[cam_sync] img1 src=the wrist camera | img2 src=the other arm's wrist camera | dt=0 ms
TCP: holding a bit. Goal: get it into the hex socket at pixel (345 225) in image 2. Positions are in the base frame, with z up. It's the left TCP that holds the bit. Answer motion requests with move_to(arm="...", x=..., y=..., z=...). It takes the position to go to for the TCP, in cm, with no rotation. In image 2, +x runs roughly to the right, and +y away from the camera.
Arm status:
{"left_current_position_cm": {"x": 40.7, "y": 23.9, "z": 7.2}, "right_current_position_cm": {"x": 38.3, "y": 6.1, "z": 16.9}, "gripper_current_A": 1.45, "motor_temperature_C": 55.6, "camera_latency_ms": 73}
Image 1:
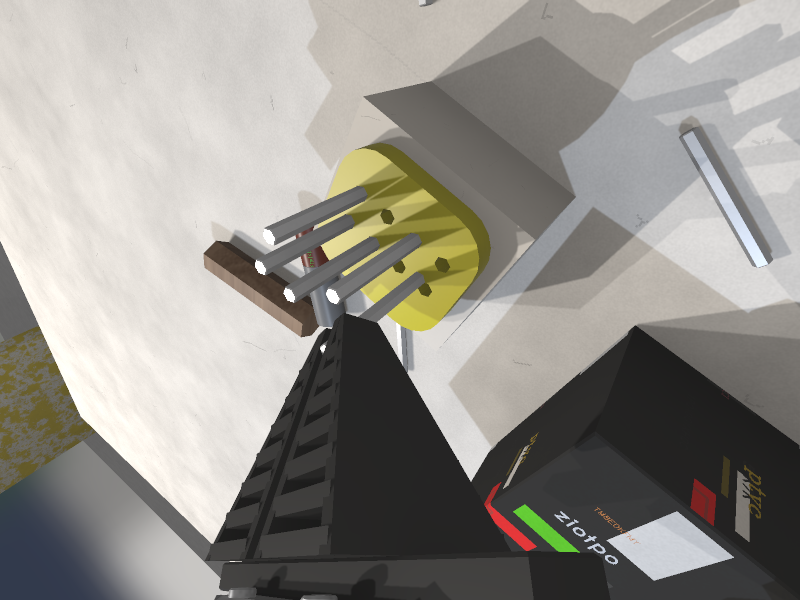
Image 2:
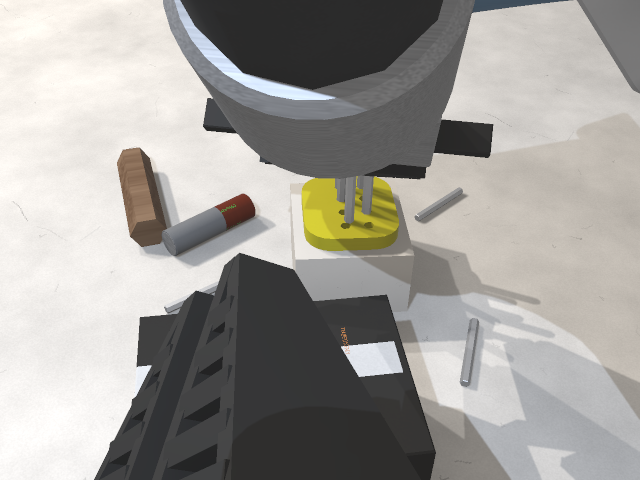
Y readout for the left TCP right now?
23.9
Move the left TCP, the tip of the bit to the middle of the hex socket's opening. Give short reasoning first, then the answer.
Now at {"x": 40.7, "y": 23.9, "z": 7.2}
Move by {"x": -0.2, "y": -0.3, "z": 0.0}
x: 40.7 - 0.2 = 40.5
y: 23.9 - 0.3 = 23.6
z: 7.2 + 0.0 = 7.2
Answer: move_to(arm="left", x=40.5, y=23.6, z=7.2)
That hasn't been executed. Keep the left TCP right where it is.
move_to(arm="left", x=40.7, y=23.9, z=7.2)
